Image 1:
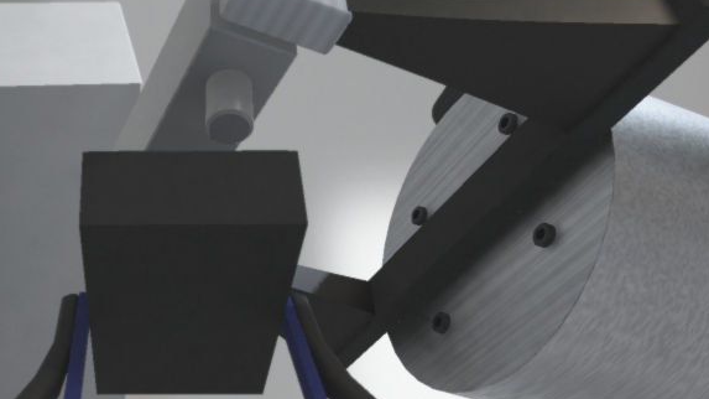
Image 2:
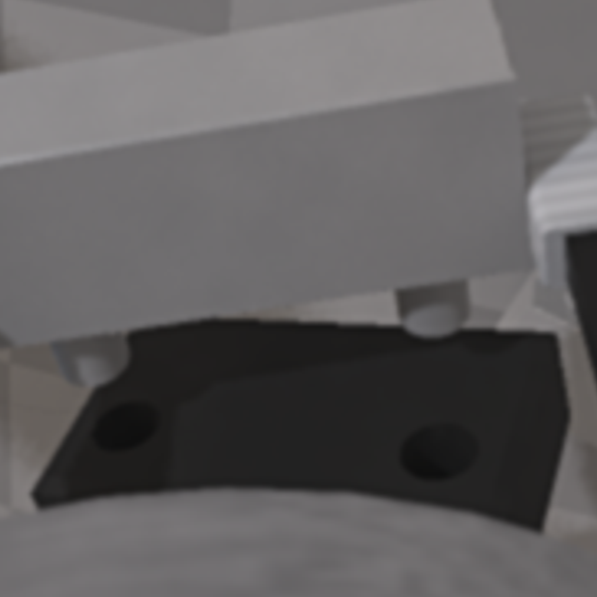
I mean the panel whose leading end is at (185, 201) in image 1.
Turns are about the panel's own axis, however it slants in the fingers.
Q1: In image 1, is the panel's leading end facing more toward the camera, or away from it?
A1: Toward
